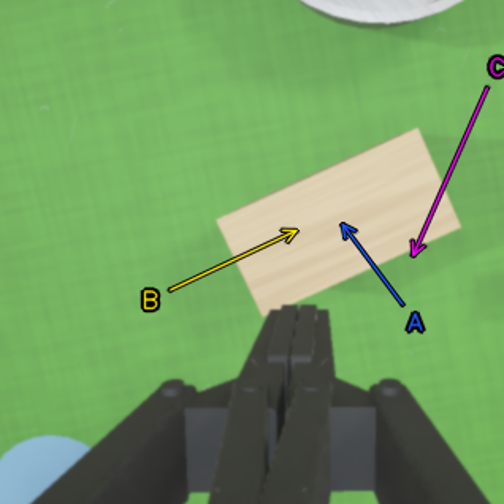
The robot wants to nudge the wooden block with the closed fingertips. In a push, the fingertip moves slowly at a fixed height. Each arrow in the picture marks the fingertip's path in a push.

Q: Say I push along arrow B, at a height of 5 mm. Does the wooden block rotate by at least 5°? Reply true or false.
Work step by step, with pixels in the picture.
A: The push goes from (169, 290) to (296, 230).
In the picture, it goes mostly right.
The center of mass is at (338, 215). Projected to the push's height, it's at (338, 210).
The push's line passes through the center of mass.
Pushing right, through the center of mass, slides it with almost no turn.
Answer: false
